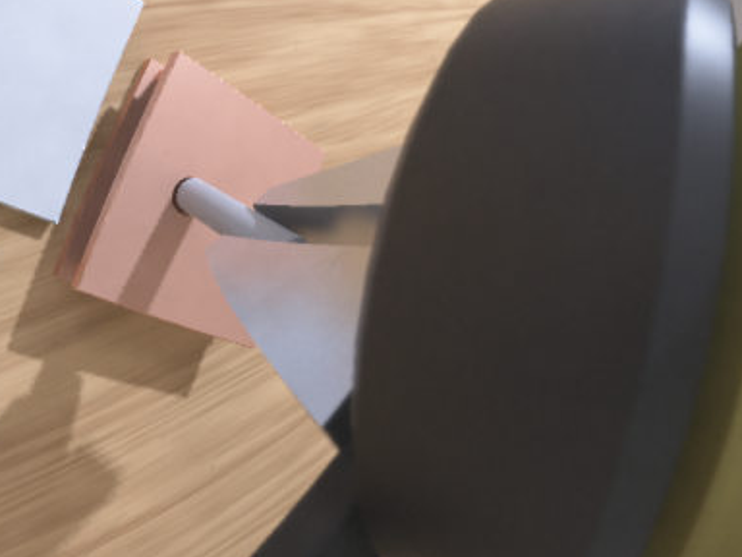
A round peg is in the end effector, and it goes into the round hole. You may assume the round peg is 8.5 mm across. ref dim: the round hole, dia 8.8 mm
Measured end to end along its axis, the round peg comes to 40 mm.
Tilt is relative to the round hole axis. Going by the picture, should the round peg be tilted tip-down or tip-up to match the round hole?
tip-down
